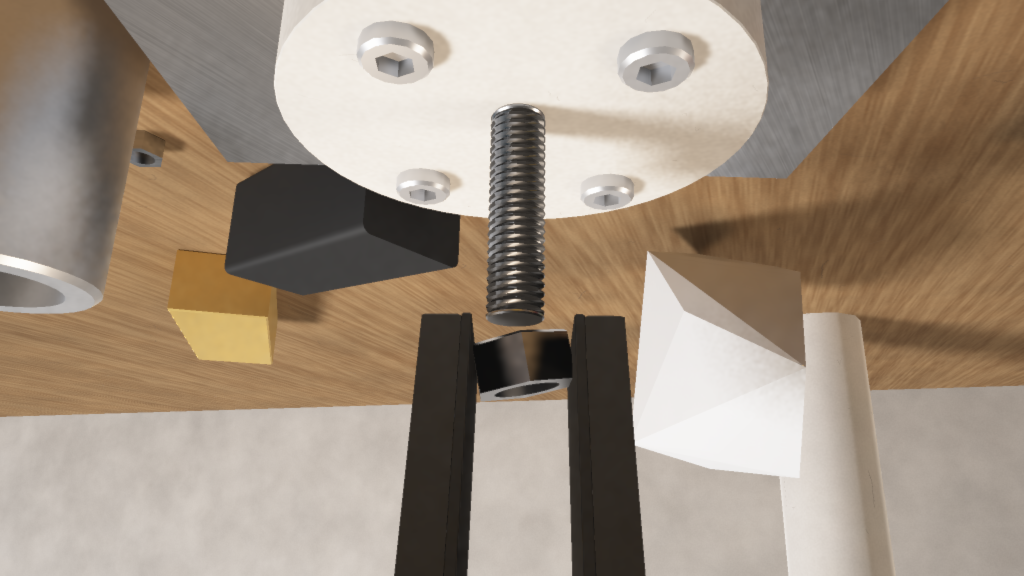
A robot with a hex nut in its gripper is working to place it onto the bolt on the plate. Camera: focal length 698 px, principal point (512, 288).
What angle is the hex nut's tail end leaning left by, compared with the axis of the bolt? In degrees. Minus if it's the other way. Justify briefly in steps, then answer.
Leading end at (518, 341)
10 mm back along its center line: (535, 438)
If it were straight, that would be at (517, 439)
The difference has a component of 18.6 px right
At about 10.03 px/mm, that's 18.6 / 10.03 = 1.9 mm
Its tail end leans asin(1.9 / 10) = 11° that way, so its leading end points left
Final answer: -11

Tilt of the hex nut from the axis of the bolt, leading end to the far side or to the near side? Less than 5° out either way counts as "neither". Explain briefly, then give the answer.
Leading end at (518, 341)
10 mm back along its center line: (535, 438)
If it were straight, that would be at (517, 439)
The difference has a component of 0.1 px to the far side
At about 0.93 px/mm, that's 0.1 / 0.93 = 0.1 mm
Its tail end leans asin(0.1 / 10) = 1° that way, so its leading end points to the near side
Final answer: neither

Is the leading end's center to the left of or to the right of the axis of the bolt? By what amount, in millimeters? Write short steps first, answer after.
Leading end at (518, 341), bolt at (515, 319)
Gap along the axis ≈ 1.2 mm
Pushed straight on, it lands at (518, 330)
Its miss has a component of 3.7 px right
Scale that way ≈ 9.86 px/mm
Offset = 3.7 / 9.86 = 0.4 mm
Final answer: 0.4 mm right

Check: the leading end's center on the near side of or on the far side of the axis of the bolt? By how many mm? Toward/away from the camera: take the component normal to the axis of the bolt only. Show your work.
Leading end at (518, 341), bolt at (515, 319)
Gap along the axis ≈ 1.2 mm
Pushed straight on, it lands at (518, 330)
Its miss has a component of 10.4 px to the far side
Scale that way ≈ 2.43 px/mm
Offset = 10.4 / 2.43 = 4.3 mm
Final answer: 4.3 mm to the far side
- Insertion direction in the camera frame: [0.02, -0.95, 0.30]
